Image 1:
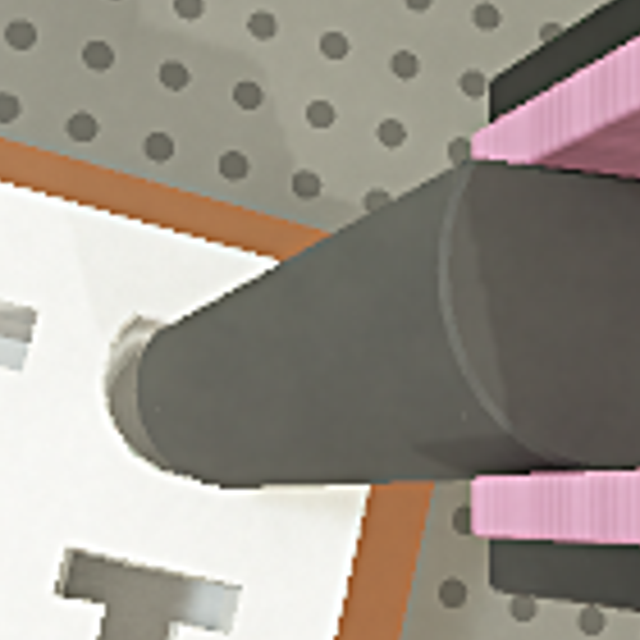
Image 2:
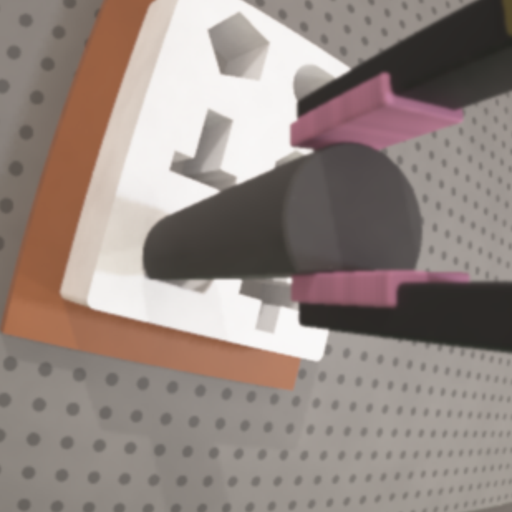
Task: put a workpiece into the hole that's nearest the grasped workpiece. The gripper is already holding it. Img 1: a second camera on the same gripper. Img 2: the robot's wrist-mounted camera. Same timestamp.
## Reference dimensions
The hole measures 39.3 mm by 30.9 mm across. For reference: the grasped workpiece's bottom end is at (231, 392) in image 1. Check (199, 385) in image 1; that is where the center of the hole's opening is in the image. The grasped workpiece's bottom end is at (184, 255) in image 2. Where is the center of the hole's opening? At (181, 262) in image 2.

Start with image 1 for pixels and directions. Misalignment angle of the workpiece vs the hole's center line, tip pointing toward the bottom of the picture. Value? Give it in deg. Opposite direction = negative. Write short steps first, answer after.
Tip at (231, 392)
50 mm back along its center line: (318, 367)
If it were straight, that would be at (258, 342)
The difference has a component of 20.9 px toward the bottom of the picture
At about 6.04 px/mm, that's 20.9 / 6.04 = 3.5 mm
Its tail end leans asin(3.5 / 50) = 4° that way, so its tip points toward the top of the picture
Answer: -4
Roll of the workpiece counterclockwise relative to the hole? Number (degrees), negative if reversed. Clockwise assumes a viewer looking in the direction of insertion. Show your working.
Across its tip, its midline runs from (231, 464) to (231, 320)
Matched to the hole, that would run from (213, 462) to (248, 323)
So it's rolled about 14° counterclockwise
Answer: 14
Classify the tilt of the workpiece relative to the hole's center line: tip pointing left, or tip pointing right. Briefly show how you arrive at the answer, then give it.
Tip at (231, 392)
50 mm back along its center line: (318, 367)
If it were straight, that would be at (258, 342)
The difference has a component of 61.1 px right
At about 6.08 px/mm, that's 61.1 / 6.08 = 10.0 mm
Its tail end leans asin(10.0 / 50) = 12° that way, so its tip points left
Answer: left
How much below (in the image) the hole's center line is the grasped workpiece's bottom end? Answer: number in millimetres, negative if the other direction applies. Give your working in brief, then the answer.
Tip at (231, 392), hole at (199, 385)
Gap along the axis ≈ 13.1 mm
Pushed straight in, it lands at (225, 402)
Its miss has a component of 16.1 px toward the bottom of the picture
Scale that way ≈ 4.67 px/mm
Offset = 16.1 / 4.67 = 3.4 mm
Answer: 3.4
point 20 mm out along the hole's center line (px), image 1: (206, 368)
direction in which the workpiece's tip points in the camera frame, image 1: [-0.39, 0.00, 0.92]
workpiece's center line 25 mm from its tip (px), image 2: (202, 252)
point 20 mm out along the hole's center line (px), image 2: (202, 264)
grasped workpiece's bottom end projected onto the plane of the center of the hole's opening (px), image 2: (171, 254)
